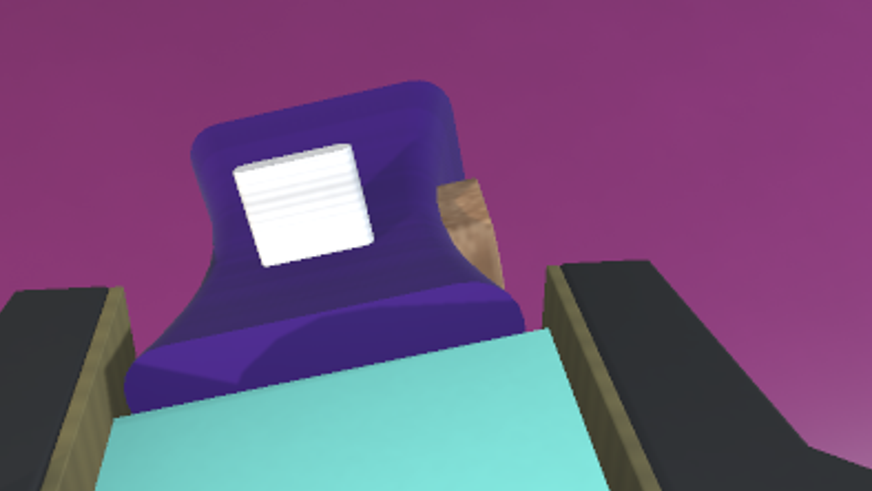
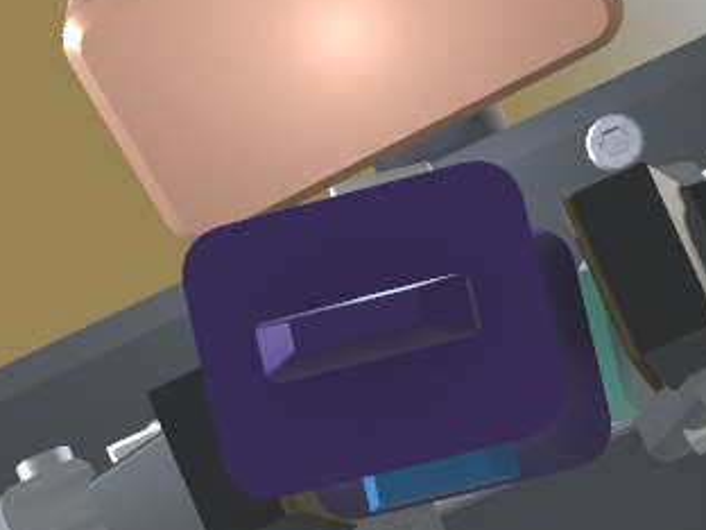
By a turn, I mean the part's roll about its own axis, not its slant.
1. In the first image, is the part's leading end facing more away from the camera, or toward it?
away
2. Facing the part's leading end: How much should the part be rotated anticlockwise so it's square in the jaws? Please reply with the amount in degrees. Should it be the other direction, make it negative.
+11
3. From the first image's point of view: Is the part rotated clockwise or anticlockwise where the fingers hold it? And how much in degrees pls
11° anticlockwise
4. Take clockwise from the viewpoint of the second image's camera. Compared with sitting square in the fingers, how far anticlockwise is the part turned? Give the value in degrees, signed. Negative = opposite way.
-11
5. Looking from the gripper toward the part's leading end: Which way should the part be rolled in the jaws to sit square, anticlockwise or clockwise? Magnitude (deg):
11° clockwise
